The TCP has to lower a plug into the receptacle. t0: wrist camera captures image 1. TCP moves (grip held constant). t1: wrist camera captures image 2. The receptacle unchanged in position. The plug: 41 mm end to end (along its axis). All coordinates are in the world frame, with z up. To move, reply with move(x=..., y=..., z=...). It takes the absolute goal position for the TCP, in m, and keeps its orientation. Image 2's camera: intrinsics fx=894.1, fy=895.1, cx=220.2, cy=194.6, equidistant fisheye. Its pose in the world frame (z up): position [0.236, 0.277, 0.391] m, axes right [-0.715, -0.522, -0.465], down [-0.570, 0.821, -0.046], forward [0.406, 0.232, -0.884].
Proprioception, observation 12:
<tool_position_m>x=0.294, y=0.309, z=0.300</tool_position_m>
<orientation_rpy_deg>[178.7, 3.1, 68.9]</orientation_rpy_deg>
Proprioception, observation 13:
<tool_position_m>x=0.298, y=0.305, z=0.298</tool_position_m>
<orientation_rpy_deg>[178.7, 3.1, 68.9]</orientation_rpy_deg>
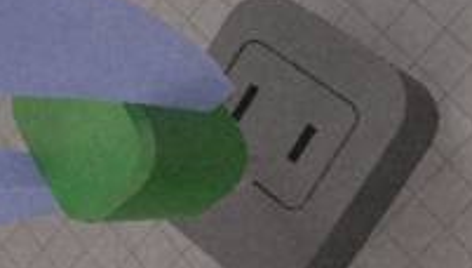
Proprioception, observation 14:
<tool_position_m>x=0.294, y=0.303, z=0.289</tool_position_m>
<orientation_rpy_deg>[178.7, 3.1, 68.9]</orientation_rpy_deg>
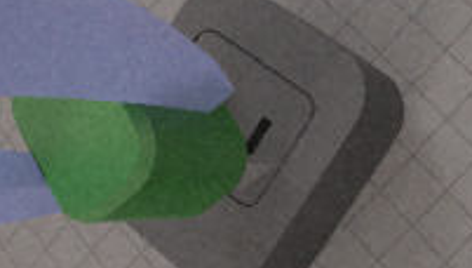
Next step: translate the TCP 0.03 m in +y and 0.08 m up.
move(x=0.294, y=0.333, z=0.369)

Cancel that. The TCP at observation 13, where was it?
x=0.298, y=0.305, z=0.298
